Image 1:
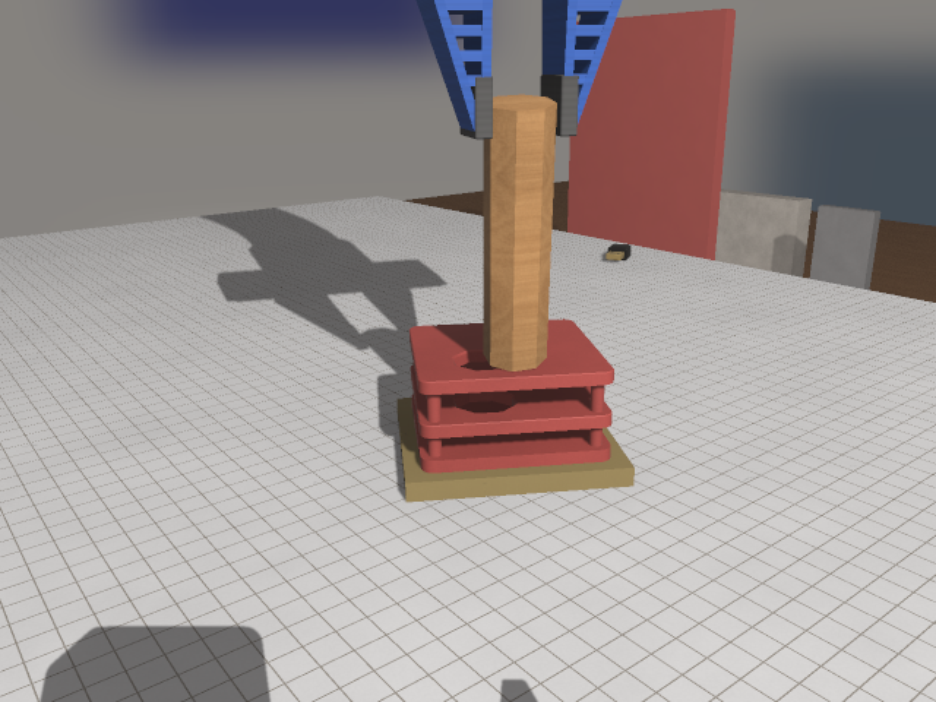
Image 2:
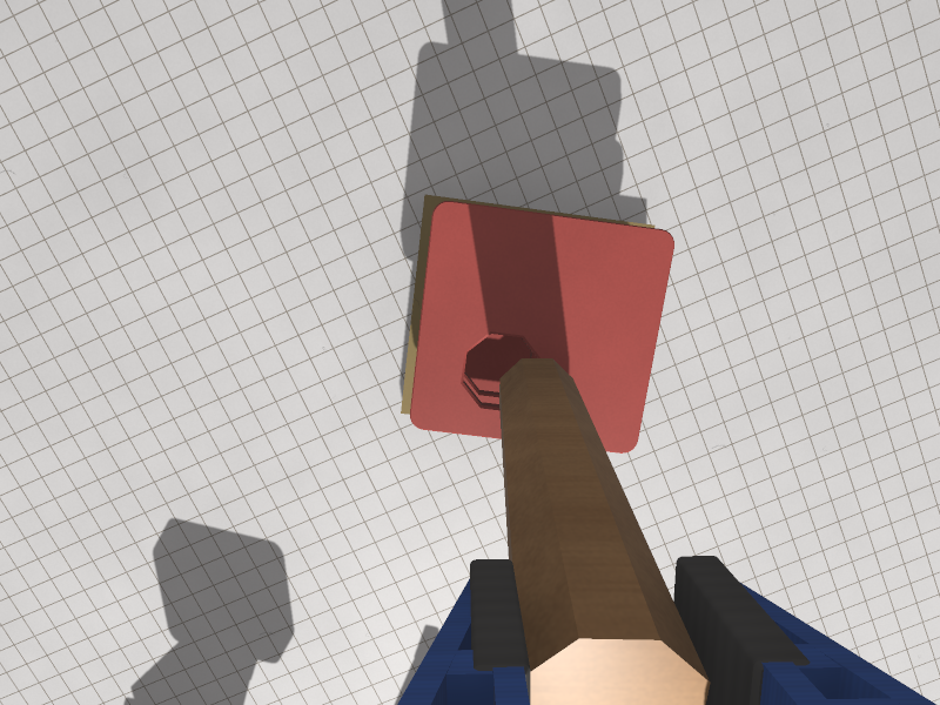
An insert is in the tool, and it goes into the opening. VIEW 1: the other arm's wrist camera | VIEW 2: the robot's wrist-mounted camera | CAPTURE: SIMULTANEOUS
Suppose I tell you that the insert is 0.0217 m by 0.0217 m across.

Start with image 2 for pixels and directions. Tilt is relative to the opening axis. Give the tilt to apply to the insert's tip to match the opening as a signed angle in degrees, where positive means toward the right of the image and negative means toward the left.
-3°

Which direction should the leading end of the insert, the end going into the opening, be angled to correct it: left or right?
left

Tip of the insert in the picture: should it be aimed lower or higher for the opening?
lower

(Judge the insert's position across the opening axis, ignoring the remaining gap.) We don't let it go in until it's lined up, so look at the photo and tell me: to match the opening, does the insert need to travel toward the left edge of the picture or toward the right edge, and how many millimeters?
Toward the left edge, 10.1 mm

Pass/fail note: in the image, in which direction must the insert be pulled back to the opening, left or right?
Left

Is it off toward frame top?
No

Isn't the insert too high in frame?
No
